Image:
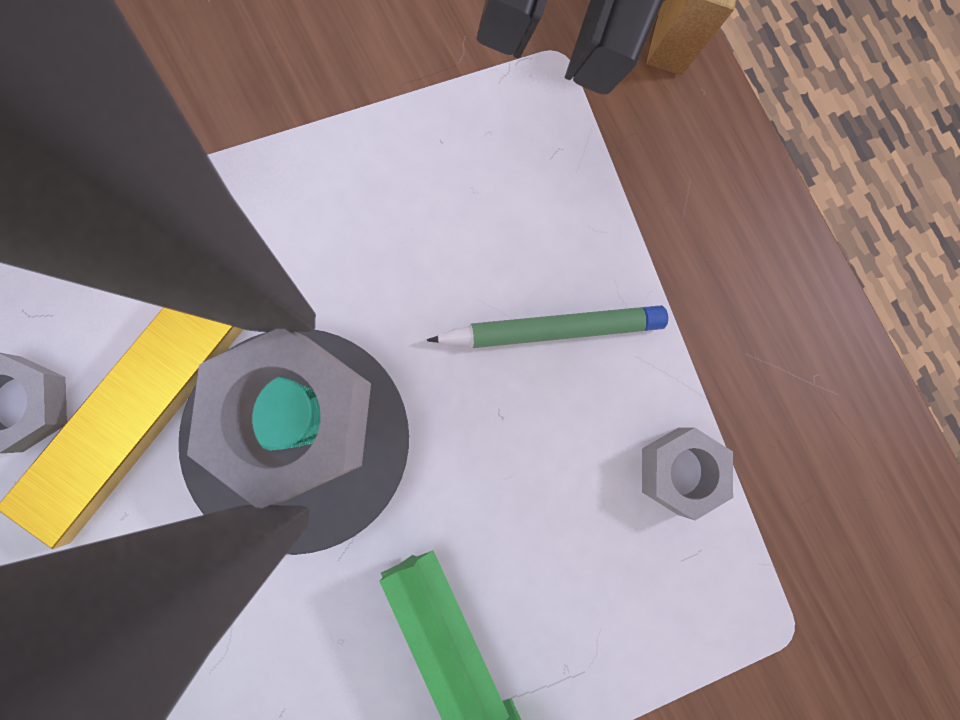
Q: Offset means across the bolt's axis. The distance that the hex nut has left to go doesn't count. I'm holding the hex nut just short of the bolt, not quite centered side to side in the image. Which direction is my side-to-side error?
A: Rightward.
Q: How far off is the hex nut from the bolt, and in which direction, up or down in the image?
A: 2 mm down
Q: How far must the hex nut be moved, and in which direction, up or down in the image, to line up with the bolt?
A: 2 mm up
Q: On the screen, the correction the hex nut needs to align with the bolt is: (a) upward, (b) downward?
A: (a) upward
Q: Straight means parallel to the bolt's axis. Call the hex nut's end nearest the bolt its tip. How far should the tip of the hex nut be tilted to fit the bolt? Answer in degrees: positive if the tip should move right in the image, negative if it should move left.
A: -9°
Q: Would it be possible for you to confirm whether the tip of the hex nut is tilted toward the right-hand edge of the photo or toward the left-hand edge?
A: It is tilted toward the right-hand edge.
